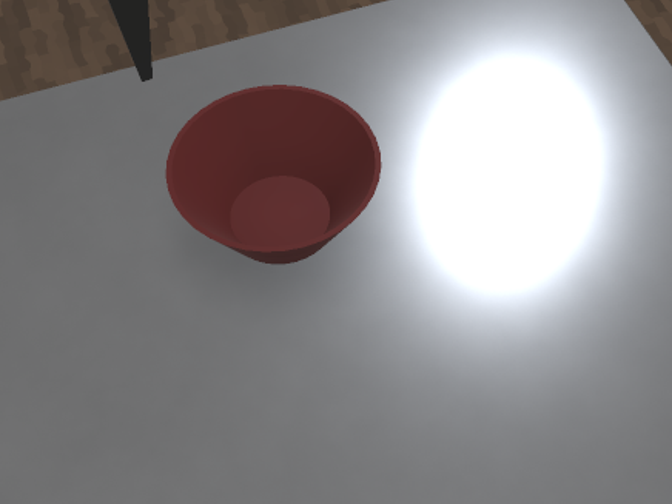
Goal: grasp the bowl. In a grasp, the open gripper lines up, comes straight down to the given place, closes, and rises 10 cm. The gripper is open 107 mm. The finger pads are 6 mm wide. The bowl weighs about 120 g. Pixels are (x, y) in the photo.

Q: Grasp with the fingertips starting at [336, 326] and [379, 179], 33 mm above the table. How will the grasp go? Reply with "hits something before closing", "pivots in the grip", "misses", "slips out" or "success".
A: hits something before closing
